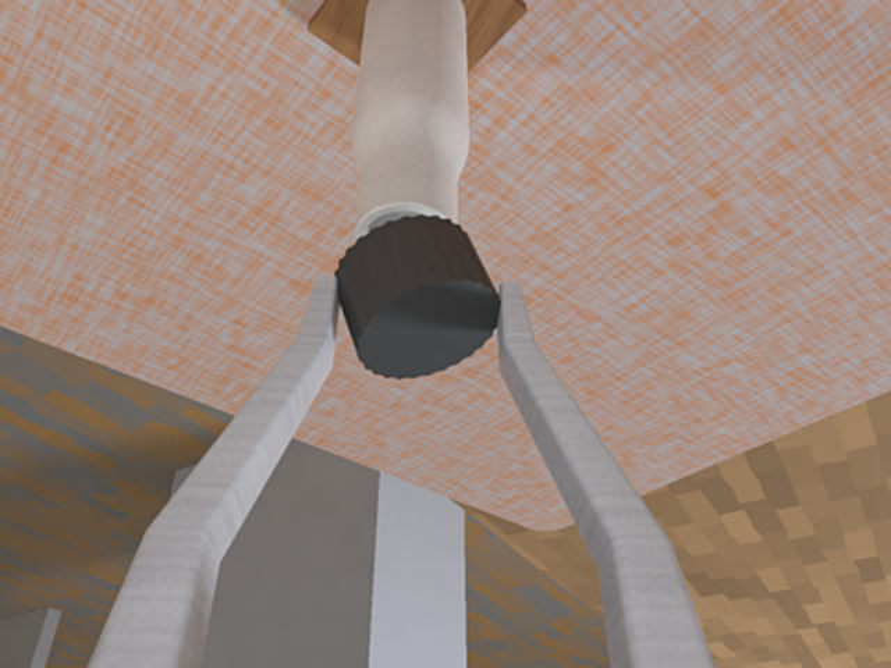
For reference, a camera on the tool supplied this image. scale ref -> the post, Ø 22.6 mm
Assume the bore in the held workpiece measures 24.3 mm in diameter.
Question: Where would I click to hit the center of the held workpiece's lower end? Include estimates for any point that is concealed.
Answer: [403, 268]

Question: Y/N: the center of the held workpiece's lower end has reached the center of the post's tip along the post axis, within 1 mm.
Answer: no

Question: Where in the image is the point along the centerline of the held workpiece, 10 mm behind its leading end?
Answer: [419, 304]

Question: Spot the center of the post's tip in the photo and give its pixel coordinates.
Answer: [405, 242]

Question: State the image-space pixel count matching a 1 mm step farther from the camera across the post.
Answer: 3.2

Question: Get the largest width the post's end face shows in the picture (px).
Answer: 99

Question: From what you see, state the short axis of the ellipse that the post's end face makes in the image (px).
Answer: 70

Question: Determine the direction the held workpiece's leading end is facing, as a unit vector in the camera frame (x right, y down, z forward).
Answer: [-0.33, -0.76, 0.55]

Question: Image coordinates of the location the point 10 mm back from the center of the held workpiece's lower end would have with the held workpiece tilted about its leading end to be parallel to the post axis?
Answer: [402, 305]

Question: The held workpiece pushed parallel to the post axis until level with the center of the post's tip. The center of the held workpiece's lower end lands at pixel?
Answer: [405, 226]

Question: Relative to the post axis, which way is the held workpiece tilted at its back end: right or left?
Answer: right

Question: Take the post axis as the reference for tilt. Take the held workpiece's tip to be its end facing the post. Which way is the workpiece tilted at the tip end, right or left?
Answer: Left

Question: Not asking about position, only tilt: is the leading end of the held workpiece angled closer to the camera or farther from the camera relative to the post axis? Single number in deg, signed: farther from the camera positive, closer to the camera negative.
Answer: 0

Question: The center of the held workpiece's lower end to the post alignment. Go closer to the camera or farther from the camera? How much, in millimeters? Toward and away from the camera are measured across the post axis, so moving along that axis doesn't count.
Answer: 5 mm farther

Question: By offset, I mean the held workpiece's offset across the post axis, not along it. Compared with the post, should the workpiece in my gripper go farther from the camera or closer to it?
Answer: It should go farther from the camera.
